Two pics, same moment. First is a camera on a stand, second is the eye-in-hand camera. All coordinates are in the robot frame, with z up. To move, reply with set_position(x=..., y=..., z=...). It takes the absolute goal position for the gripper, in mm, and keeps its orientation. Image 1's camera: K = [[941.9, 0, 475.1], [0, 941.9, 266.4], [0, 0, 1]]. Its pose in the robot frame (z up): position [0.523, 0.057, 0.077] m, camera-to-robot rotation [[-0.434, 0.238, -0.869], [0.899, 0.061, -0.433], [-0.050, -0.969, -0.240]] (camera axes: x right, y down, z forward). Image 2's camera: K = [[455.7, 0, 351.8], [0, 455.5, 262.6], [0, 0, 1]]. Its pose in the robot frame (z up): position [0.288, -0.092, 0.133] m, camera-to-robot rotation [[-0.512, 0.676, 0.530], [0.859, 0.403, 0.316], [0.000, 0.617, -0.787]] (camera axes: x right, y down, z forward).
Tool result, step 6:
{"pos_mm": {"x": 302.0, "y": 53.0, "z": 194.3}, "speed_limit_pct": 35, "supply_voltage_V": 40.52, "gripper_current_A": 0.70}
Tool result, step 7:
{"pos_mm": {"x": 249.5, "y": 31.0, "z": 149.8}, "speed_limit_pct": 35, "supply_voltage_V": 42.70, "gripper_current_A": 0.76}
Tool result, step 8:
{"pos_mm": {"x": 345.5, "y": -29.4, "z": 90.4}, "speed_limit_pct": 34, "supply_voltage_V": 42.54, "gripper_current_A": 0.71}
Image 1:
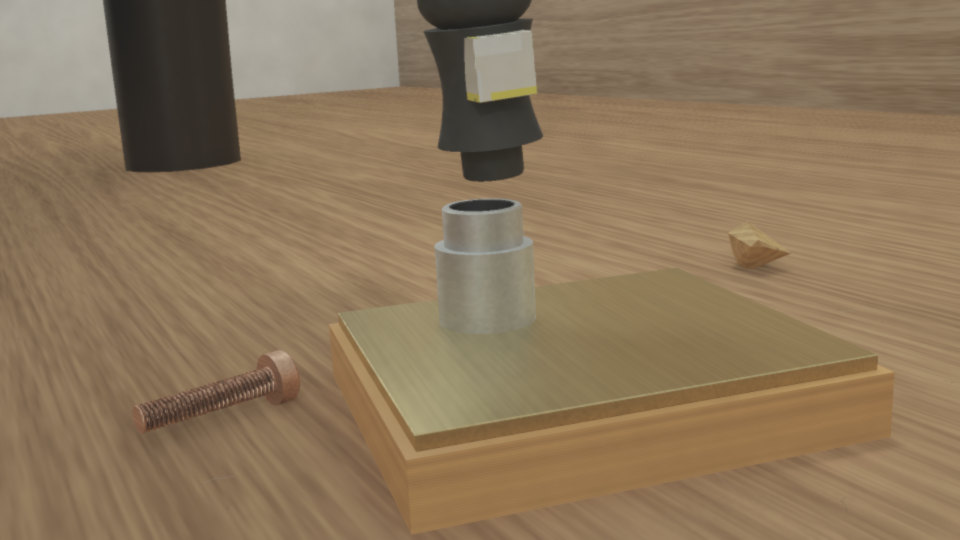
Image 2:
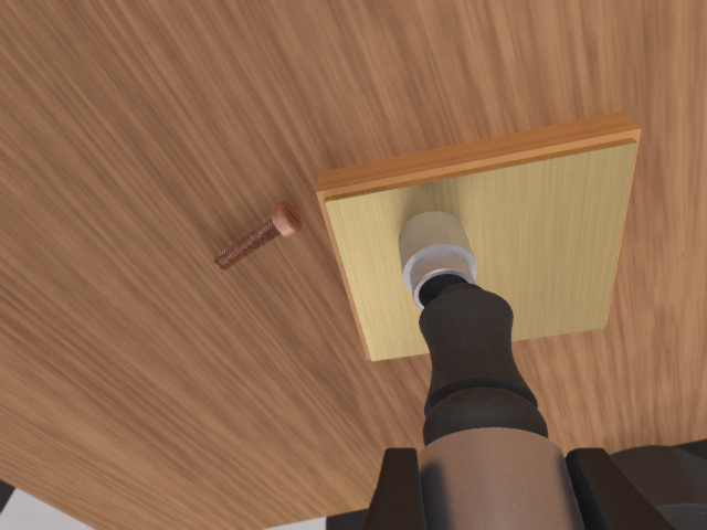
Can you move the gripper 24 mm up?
set_position(x=345.5, y=-29.4, z=114.4)
